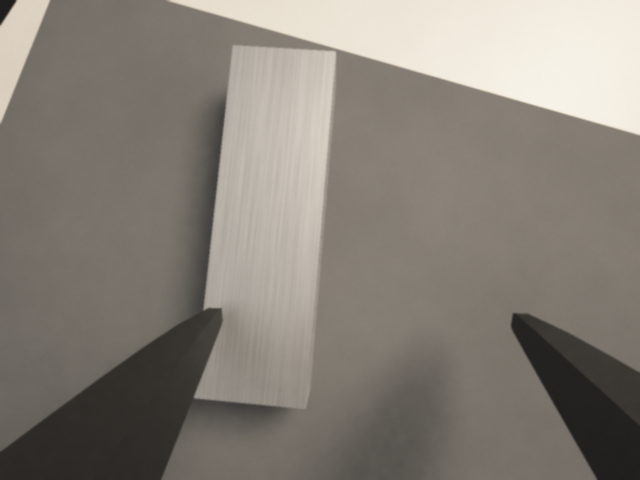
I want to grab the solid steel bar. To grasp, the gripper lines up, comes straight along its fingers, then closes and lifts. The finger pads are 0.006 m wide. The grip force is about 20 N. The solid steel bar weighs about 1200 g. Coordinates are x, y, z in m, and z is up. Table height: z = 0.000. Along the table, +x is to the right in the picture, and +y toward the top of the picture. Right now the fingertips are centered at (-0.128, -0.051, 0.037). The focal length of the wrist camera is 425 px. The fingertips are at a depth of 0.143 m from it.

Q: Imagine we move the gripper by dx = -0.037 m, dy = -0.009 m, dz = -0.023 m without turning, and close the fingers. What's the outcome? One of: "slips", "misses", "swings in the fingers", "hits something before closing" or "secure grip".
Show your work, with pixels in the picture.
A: Open fingertips: (145, 333) and (392, 338)
Their height above the table: 0.014 m
Way in: clear.
The fingers overlap it by 0.018 m from their tips.
Width at the pads: 0.039 m
Once gripped, the pads press on it head-on.
Weight: about 1200 g
Center of mass: (273, 224)
That's more twist than the pads can resist.
Answer: swings in the fingers

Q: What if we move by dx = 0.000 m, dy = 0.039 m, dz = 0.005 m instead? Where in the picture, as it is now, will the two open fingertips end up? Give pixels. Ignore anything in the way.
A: (221, 199) and (512, 201)

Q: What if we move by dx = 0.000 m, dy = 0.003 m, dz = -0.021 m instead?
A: (236, 301) and (488, 305)
